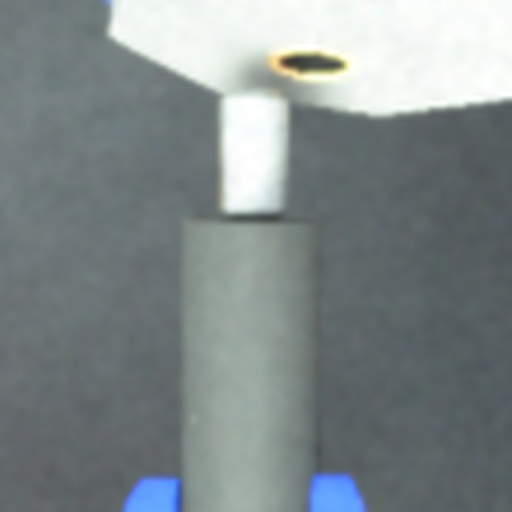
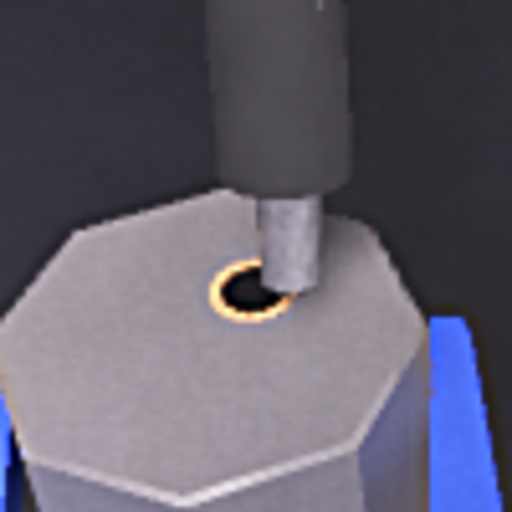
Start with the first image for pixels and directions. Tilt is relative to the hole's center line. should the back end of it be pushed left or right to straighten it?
left
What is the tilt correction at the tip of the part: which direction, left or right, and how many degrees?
Right, 1.8°
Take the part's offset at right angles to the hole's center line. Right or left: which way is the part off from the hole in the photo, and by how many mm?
Left, 4.7 mm
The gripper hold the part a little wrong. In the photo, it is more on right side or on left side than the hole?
Left side
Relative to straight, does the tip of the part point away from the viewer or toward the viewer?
toward
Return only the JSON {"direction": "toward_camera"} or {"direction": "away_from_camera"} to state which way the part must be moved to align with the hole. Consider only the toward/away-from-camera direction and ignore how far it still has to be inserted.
{"direction": "away_from_camera"}
